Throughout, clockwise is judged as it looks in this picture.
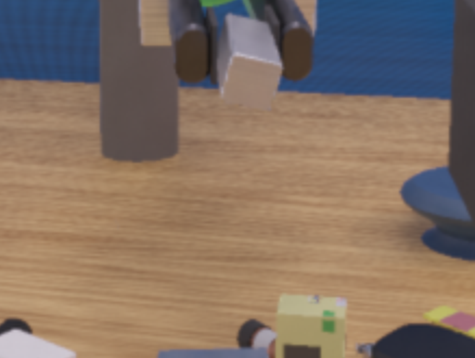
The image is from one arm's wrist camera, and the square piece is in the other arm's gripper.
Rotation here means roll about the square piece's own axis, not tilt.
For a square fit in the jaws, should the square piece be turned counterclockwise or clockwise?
counterclockwise
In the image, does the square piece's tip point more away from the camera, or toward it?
toward
